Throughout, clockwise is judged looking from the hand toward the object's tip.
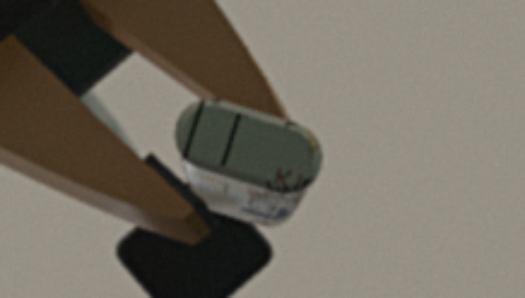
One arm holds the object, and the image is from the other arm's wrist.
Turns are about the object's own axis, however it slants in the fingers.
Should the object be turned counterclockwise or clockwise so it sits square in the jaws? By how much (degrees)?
counterclockwise, 32°
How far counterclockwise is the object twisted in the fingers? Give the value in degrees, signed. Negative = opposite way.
-32
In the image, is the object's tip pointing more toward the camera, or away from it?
toward
